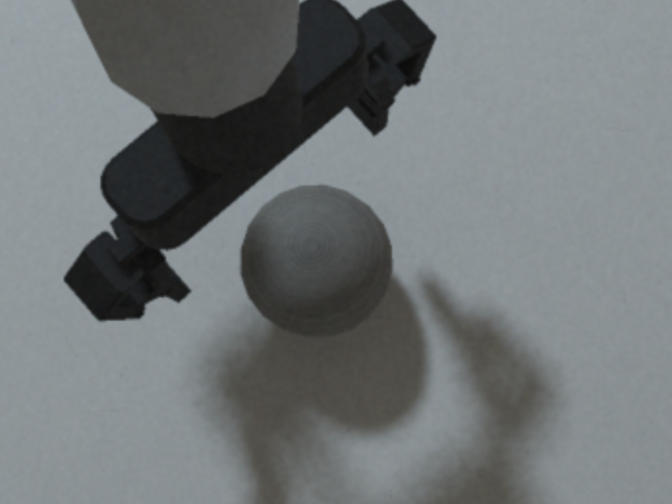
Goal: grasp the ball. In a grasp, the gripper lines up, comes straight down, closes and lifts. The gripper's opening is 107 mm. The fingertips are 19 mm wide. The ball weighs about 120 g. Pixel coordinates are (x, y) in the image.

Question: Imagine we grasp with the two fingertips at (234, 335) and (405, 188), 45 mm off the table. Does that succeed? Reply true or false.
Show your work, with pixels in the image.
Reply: Way in: clear.
The fingers overlap it by 28 mm from their tips.
Width at the pads: 69 mm
Once gripped, the pads press on it about 10° from head-on.
Weight: about 120 g
Center of mass: (316, 261), 3 mm horizontally from the middle of where it's gripped
The pads can hold that.
Answer: true
